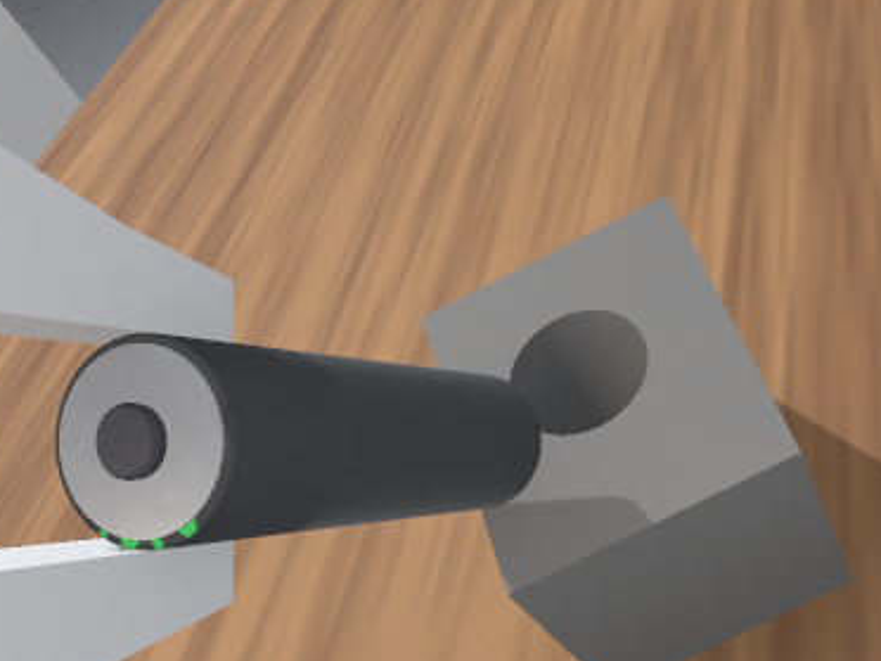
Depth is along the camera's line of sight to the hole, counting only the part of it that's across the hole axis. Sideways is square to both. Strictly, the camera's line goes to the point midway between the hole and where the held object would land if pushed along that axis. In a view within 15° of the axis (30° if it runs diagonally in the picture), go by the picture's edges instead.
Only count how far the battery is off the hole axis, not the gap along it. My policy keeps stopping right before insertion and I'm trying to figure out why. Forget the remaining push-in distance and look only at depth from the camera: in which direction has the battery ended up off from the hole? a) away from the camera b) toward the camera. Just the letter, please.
b
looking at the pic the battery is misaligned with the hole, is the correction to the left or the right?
to the right
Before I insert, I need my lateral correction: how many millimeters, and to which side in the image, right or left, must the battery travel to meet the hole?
12.9 mm, right
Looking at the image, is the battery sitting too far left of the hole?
Yes
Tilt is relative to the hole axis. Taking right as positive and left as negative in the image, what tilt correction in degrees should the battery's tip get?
-18°
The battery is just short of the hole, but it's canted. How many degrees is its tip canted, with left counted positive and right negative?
-18°
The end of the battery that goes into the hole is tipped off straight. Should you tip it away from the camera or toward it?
toward
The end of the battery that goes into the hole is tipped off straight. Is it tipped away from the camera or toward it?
away
